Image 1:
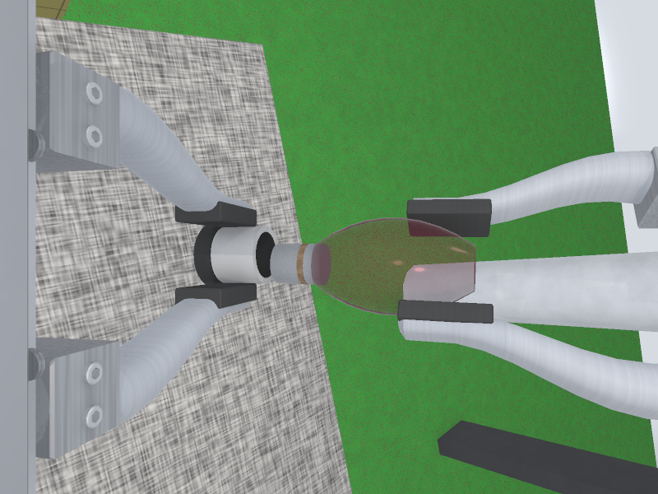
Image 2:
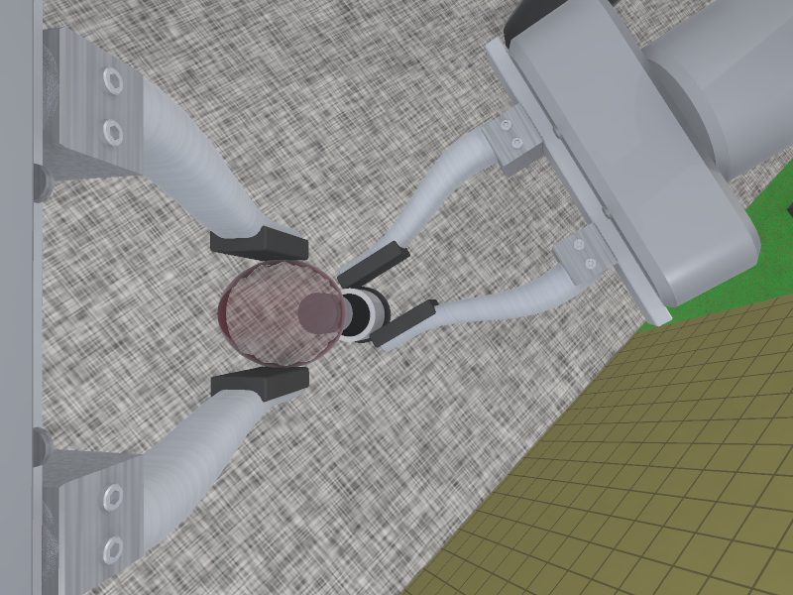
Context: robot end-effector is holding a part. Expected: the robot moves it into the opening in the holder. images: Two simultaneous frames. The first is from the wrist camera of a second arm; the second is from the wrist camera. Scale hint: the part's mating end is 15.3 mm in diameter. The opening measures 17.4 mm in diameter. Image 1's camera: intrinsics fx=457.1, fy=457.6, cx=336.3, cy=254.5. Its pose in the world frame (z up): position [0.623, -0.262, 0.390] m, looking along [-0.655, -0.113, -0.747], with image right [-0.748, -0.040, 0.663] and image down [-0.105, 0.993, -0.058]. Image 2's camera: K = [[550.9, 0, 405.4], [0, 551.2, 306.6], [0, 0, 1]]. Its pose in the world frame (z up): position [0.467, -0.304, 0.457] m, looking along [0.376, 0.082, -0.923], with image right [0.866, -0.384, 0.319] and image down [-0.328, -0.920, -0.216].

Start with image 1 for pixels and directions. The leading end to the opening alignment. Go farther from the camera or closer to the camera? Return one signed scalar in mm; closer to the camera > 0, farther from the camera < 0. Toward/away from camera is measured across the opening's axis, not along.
4.0
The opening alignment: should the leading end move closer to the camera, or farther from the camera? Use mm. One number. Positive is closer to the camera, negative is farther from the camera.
4.0
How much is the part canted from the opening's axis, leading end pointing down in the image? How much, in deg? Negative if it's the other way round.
-1.3
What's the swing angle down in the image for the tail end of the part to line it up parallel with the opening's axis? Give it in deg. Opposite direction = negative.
-1.3
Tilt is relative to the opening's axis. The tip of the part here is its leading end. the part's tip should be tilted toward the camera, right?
no
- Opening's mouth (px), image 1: (266, 254)
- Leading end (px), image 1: (277, 263)
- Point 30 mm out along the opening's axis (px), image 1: (342, 254)
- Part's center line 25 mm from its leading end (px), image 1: (340, 264)
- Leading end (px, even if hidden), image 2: (335, 313)
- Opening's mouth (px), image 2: (349, 315)
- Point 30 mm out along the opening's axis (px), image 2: (325, 315)
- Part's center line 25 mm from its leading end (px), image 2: (310, 313)
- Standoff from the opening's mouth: 2.8 mm
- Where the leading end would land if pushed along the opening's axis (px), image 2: (337, 313)
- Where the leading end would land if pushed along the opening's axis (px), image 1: (271, 263)
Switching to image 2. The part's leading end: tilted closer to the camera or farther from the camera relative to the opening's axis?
Closer
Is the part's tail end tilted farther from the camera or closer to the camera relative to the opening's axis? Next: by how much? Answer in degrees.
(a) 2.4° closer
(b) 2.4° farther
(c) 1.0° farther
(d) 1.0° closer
b
